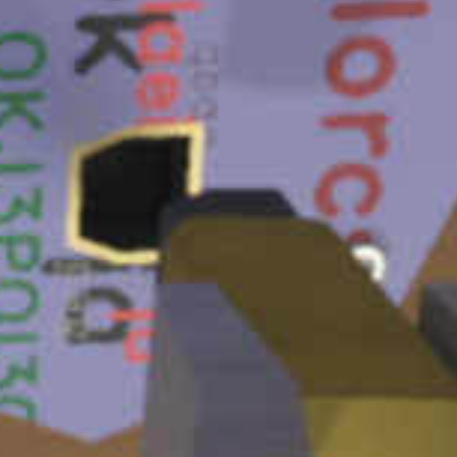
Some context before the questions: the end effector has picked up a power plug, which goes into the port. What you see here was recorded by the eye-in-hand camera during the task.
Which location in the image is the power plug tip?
[214, 246]
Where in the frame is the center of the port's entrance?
[133, 195]
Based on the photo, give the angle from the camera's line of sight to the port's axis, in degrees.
23
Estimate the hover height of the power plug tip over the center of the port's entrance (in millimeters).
17
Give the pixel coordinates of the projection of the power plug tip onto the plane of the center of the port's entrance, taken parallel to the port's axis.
[171, 191]
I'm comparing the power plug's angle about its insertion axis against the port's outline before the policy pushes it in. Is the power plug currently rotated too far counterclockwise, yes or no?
No.
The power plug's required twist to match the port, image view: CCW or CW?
CCW
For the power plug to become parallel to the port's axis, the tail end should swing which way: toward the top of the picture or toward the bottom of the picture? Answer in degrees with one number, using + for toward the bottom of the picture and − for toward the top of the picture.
0
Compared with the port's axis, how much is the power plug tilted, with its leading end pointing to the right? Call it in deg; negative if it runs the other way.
3
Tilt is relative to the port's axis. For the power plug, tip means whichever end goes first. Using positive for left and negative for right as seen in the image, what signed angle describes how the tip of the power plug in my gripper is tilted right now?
-3°
